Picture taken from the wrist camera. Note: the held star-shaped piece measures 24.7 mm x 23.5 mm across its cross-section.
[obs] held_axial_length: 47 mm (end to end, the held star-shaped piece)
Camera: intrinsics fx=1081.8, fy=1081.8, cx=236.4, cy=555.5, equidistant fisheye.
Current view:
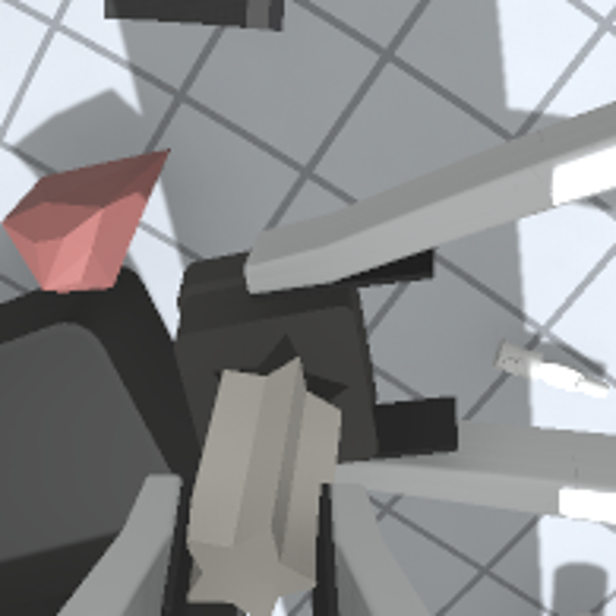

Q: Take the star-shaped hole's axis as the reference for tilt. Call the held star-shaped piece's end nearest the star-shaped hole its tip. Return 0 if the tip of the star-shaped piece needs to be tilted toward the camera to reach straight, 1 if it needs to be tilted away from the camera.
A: 1
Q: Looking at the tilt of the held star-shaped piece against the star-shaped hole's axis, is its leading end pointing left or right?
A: right
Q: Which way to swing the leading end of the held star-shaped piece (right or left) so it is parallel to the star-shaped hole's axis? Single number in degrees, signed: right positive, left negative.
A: -6
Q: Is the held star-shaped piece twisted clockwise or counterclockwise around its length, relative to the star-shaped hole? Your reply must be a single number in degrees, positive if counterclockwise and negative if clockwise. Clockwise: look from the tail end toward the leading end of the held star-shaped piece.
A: -14
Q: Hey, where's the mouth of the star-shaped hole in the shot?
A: (278, 398)
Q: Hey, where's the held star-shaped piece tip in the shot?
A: (276, 405)
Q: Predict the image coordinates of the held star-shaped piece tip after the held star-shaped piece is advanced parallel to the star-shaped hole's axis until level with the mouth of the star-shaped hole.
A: (277, 388)
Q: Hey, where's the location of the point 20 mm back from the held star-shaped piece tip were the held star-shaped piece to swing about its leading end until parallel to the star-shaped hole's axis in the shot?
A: (275, 454)
